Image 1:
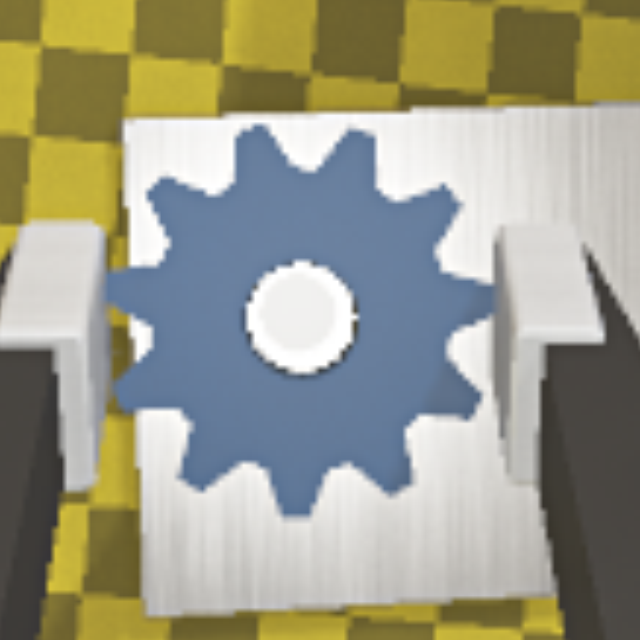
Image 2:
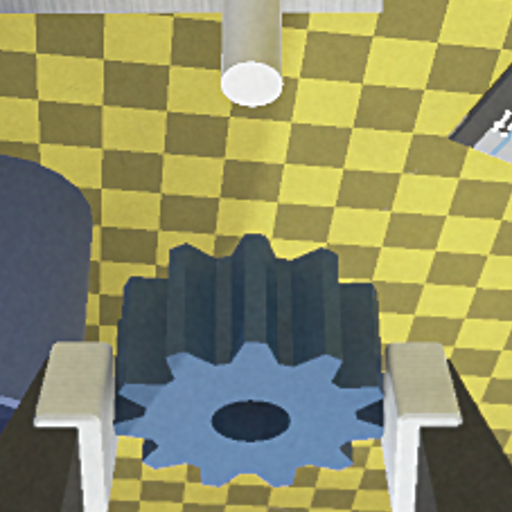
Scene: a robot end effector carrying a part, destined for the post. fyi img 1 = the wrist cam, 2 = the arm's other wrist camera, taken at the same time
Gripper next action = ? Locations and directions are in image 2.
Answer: It's lined up and straight, so slide it straight on.
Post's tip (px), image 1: x=298, y=312
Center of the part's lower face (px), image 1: x=301, y=317
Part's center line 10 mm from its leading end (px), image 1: x=301, y=319
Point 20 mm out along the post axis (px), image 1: x=298, y=314
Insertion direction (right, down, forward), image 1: [-0.10, -0.03, 0.99]
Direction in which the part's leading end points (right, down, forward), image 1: [-0.09, -0.03, 1.00]
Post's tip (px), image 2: x=251, y=84
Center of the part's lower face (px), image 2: x=250, y=317
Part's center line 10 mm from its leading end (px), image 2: x=250, y=382
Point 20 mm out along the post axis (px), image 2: x=251, y=192
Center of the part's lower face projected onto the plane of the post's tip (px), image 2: x=250, y=84
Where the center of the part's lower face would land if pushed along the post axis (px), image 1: x=299, y=312
